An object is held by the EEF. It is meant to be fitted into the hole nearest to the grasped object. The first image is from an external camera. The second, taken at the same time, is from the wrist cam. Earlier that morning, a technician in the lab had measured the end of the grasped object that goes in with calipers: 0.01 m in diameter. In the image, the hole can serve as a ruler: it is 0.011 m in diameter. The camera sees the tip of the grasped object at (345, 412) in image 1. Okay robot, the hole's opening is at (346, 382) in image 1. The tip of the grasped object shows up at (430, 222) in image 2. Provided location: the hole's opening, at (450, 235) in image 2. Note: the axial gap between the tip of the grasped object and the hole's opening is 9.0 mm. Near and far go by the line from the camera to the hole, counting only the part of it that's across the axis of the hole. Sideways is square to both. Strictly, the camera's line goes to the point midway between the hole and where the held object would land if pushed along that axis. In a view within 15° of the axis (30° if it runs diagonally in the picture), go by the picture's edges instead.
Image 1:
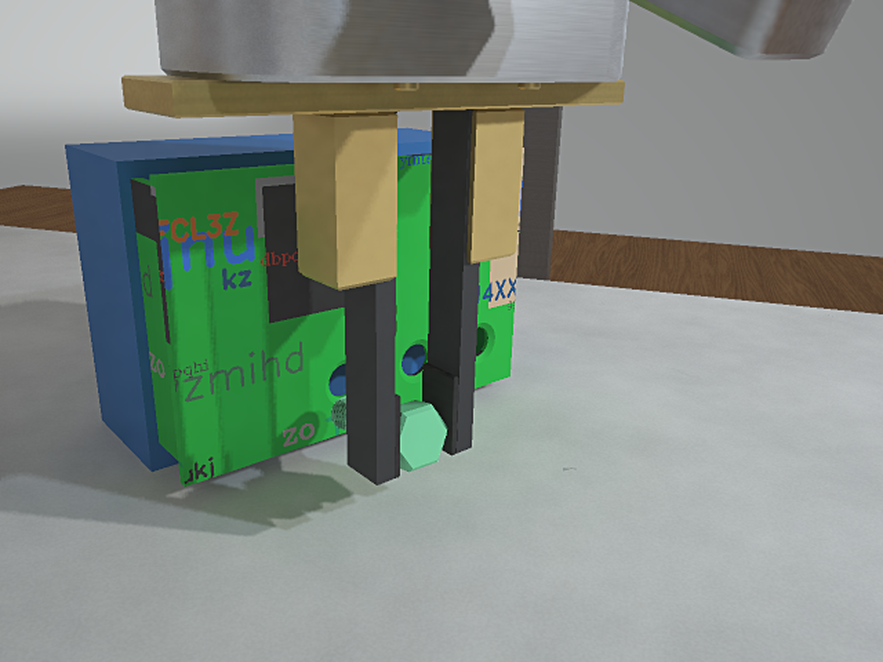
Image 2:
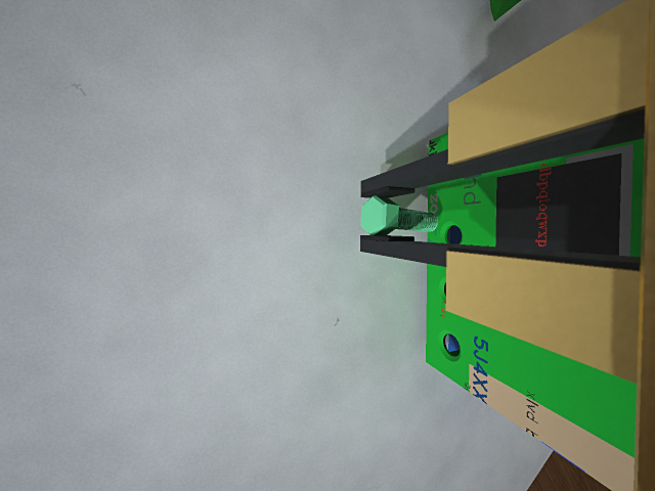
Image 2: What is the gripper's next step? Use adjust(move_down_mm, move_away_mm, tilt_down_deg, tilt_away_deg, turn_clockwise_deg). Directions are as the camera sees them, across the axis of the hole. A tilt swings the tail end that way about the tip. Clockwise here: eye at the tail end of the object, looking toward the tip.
adjust(6.8, -4.7, 3, 12, 0)
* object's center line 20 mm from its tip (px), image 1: (381, 424)
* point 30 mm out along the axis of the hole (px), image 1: (407, 416)
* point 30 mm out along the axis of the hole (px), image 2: (400, 236)
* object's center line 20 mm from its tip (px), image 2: (402, 219)
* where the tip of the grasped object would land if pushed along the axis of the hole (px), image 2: (443, 222)
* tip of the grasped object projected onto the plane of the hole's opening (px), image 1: (328, 401)
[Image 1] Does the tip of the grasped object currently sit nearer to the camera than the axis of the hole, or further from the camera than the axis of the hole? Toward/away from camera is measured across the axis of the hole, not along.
nearer
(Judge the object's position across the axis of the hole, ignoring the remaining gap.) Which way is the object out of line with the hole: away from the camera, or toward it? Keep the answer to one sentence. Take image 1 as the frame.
It is out of line toward the camera.
